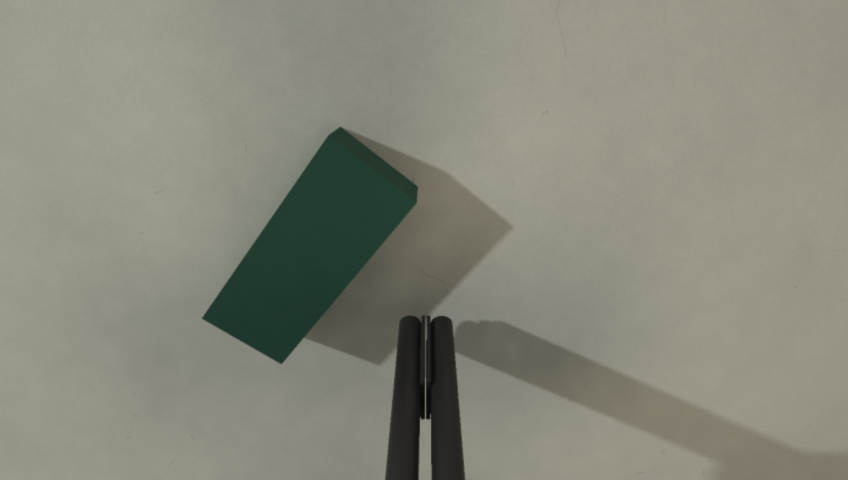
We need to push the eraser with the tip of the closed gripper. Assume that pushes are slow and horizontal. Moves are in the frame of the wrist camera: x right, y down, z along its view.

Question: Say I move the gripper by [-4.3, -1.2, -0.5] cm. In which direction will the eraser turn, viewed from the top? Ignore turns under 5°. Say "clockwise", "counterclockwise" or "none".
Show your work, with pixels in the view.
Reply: The push goes from [425, 333] to [245, 287].
In the view, it goes mostly left.
The center of mass is at [309, 252].
The push's line passes below the center of mass.
Pushing left, below the center of mass, turns it clockwise.
Answer: clockwise
